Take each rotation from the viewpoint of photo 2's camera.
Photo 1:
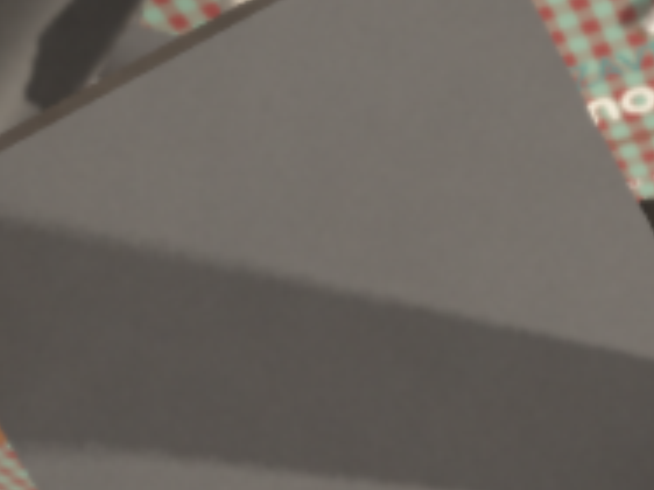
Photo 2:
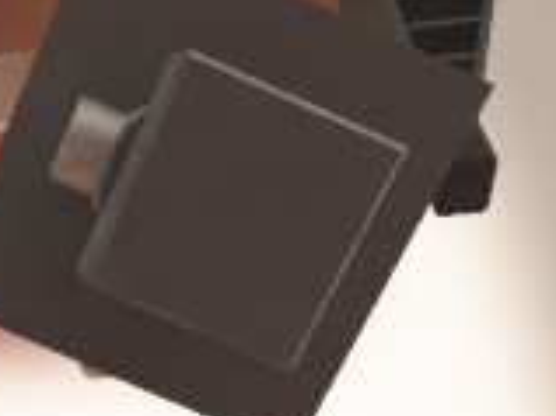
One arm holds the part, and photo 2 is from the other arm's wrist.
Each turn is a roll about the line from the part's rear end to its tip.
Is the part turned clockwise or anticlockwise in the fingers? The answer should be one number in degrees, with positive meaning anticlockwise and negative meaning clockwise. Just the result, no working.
-28

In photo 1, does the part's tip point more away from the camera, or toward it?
Away
